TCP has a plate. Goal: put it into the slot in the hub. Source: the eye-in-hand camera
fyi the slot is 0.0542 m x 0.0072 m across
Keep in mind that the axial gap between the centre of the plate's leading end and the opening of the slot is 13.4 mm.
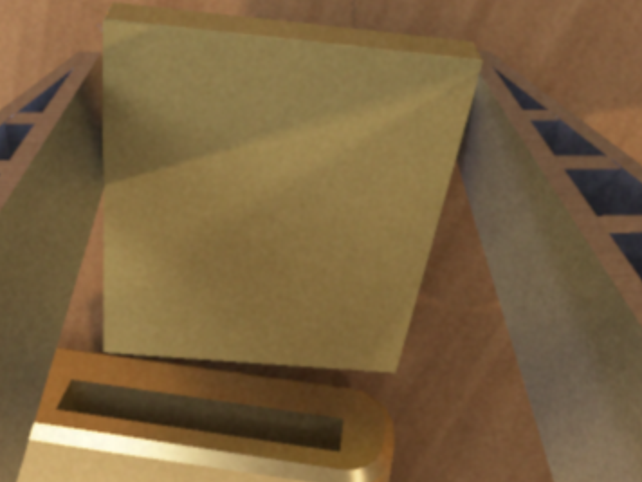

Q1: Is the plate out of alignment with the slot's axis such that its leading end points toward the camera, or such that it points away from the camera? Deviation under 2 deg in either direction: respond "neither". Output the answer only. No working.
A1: neither

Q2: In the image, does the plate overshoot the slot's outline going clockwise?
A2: No.

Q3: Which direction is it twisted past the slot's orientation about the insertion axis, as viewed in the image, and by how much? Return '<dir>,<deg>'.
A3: counterclockwise,9

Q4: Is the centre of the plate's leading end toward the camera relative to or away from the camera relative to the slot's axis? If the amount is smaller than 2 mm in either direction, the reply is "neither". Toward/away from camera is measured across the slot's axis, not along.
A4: Away

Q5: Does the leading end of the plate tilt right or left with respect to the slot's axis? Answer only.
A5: Left

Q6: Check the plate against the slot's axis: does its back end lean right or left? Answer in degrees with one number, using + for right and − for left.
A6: +5

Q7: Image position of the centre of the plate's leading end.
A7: [252, 349]

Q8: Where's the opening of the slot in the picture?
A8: [200, 414]

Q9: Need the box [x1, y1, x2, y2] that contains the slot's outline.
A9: [55, 379, 343, 452]

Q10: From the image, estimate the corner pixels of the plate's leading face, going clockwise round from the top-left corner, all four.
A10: [110, 326], [391, 346], [395, 373], [103, 352]

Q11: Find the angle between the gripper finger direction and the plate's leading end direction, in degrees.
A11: 89 deg

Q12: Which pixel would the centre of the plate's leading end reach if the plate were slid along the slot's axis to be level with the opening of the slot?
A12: [252, 398]

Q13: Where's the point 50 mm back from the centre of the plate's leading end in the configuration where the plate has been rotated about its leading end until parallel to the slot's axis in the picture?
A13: [253, 118]

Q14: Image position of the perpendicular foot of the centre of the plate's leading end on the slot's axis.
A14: [197, 364]
